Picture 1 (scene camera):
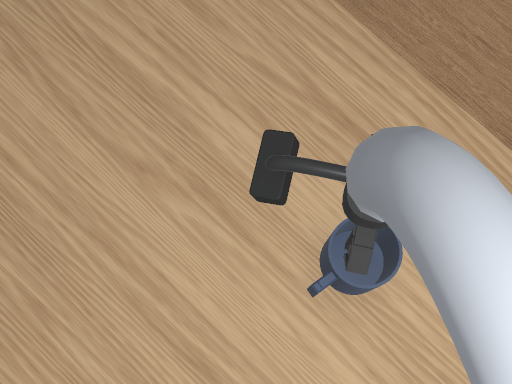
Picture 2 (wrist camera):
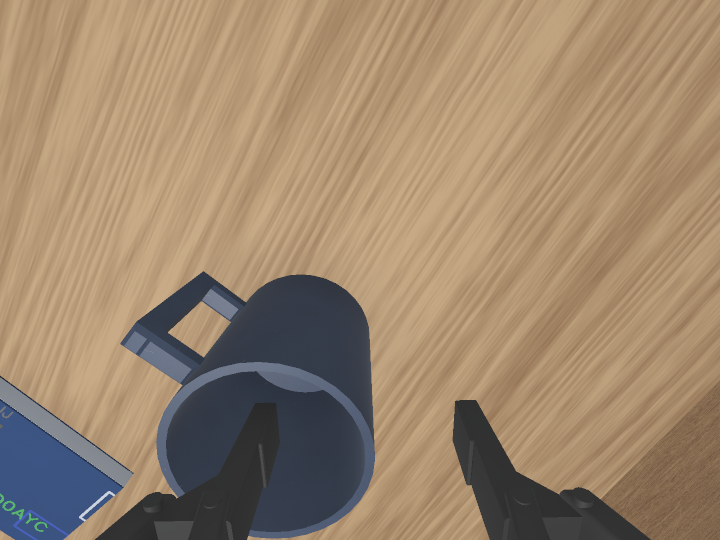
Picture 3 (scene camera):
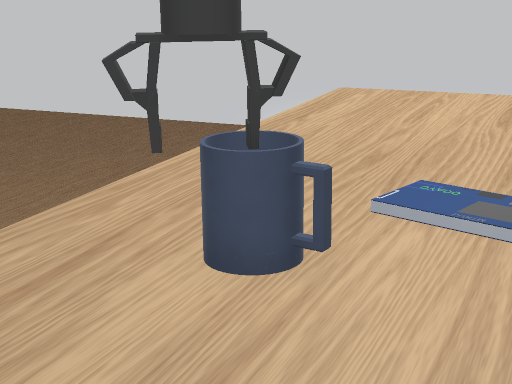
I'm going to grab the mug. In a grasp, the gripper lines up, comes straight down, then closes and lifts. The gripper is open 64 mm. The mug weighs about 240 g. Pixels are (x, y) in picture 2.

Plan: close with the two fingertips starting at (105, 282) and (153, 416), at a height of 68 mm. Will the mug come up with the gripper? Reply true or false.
false
